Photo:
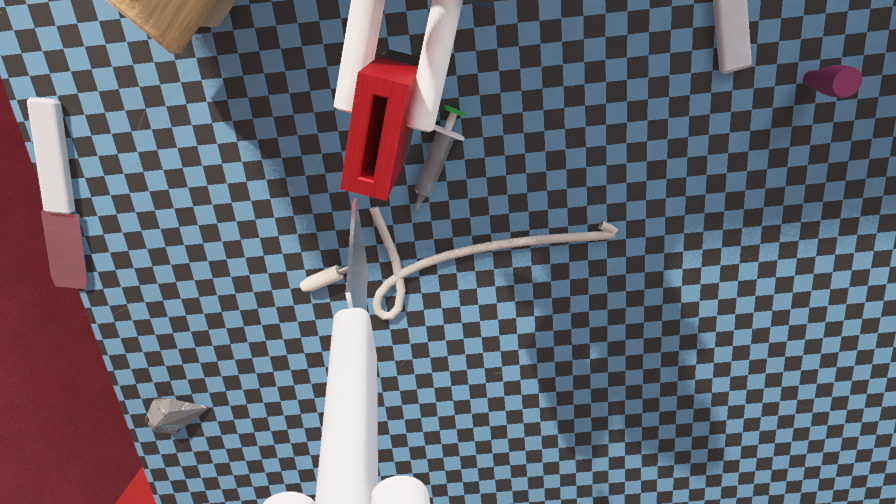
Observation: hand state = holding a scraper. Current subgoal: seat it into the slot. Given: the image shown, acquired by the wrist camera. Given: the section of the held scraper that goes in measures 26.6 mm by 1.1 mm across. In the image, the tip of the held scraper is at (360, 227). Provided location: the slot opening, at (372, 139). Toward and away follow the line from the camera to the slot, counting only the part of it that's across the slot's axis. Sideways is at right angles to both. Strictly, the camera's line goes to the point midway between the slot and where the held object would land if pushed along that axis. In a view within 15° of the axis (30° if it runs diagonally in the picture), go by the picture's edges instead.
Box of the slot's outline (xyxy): [359, 95, 387, 180]
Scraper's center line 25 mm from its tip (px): (359, 265)
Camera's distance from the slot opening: 21.0 cm
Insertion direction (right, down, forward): [0.07, -0.45, 0.89]
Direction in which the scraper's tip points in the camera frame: [-0.12, -0.51, 0.85]
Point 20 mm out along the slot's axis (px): (361, 156)
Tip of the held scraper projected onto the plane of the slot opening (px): (370, 208)
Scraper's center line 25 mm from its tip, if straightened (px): (343, 260)
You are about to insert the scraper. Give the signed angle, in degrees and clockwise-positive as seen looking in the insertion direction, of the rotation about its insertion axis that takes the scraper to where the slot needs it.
+17°
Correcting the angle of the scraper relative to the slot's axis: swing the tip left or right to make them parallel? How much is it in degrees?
11° right
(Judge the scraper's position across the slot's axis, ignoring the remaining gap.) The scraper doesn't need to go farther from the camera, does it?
No, it doesn't.
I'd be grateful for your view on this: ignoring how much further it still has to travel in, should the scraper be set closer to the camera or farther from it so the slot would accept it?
closer
